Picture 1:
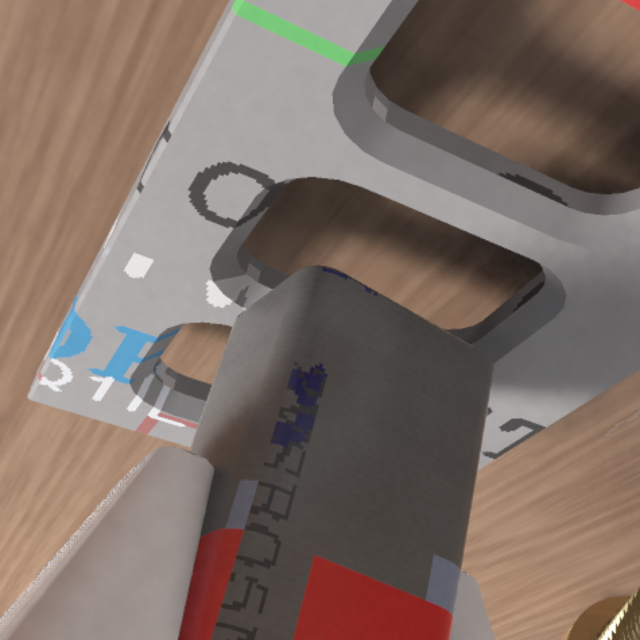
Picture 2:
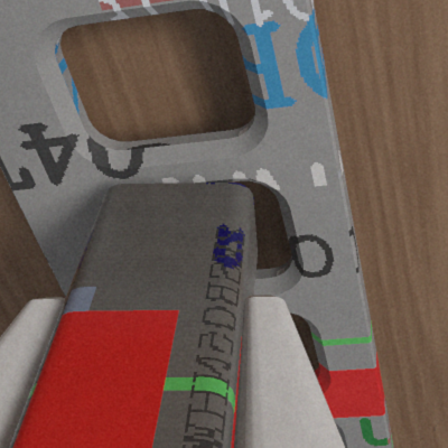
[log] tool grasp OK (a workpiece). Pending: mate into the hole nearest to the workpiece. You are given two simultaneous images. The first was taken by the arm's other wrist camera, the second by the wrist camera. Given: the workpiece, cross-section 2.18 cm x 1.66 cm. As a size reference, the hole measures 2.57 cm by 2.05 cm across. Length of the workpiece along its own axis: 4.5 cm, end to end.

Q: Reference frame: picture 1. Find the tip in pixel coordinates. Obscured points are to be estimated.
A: (366, 340)
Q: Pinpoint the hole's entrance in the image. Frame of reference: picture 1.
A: (387, 288)
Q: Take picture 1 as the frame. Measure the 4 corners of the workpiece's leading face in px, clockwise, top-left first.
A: (234, 321), (318, 258), (498, 360), (405, 408)
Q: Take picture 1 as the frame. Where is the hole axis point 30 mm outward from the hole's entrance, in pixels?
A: (327, 618)
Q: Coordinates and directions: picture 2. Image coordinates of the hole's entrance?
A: (204, 244)
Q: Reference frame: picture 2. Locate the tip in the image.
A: (183, 224)
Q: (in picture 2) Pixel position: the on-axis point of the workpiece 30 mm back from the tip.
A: (146, 396)
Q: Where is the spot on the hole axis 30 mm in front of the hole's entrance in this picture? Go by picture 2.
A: (160, 413)
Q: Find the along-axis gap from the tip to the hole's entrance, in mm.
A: 2.2 mm
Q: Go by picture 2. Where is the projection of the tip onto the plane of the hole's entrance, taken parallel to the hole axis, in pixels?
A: (186, 214)
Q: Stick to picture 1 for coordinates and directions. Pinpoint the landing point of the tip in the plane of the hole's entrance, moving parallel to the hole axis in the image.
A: (369, 321)
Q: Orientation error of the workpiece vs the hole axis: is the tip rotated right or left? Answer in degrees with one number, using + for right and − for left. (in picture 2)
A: -3
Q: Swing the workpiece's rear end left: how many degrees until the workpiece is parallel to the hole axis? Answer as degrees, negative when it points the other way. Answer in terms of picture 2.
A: 3
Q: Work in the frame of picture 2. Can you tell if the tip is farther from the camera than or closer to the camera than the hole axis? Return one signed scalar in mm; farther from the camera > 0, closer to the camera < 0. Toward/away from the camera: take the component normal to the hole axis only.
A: -5.2
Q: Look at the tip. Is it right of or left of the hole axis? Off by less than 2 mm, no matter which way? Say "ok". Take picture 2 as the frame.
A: Left
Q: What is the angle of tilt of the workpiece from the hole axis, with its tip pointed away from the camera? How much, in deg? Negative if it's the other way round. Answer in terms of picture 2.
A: 1
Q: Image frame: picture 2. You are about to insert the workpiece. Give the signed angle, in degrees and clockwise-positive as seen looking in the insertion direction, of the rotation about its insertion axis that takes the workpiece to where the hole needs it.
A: -9°
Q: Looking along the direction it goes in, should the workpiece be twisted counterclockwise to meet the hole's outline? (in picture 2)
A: Yes.
